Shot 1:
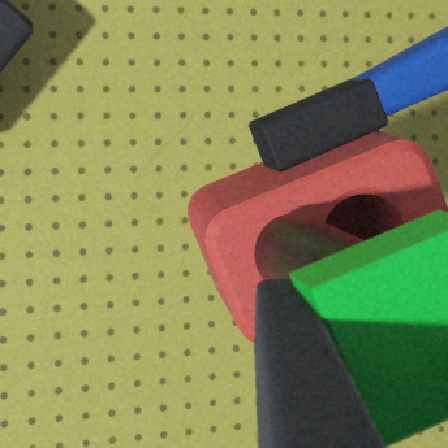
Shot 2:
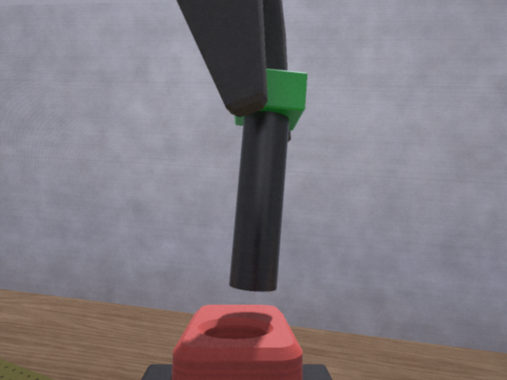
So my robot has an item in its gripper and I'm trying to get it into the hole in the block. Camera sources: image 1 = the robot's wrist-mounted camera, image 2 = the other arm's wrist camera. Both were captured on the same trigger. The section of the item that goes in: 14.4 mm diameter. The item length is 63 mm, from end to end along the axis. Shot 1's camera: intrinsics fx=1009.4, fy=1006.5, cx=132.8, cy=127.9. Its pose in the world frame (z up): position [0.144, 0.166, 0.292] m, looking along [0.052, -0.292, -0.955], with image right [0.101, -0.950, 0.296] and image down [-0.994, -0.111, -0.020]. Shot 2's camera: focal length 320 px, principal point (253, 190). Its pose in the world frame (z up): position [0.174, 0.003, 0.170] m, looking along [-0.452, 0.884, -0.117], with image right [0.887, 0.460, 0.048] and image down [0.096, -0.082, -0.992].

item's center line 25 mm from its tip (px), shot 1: (333, 278)
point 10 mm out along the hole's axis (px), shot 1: (383, 249)

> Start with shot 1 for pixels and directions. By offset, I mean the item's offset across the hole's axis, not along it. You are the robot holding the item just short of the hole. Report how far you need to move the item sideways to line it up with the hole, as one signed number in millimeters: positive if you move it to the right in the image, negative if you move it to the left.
+15.2 mm

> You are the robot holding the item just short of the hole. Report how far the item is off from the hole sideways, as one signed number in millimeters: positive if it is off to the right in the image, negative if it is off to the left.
-15.2 mm
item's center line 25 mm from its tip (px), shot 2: (259, 203)

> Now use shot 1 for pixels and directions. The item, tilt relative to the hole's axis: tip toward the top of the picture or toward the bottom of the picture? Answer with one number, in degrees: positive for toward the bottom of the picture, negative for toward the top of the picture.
4.4

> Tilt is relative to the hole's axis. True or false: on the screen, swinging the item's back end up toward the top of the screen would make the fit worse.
True
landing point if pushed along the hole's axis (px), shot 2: (252, 313)
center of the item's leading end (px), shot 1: (294, 253)
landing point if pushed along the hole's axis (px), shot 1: (284, 243)
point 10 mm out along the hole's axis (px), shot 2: (236, 285)
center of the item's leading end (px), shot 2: (252, 286)
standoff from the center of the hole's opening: 7.7 mm

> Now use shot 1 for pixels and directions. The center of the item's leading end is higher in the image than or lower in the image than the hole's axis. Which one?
lower

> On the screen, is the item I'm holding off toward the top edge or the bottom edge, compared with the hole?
bottom
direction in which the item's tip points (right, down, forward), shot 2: [-0.08, 0.99, -0.11]
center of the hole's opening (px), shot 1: (366, 237)
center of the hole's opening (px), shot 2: (235, 327)

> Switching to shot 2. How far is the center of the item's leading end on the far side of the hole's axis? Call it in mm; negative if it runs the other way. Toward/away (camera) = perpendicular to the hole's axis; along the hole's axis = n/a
14.6
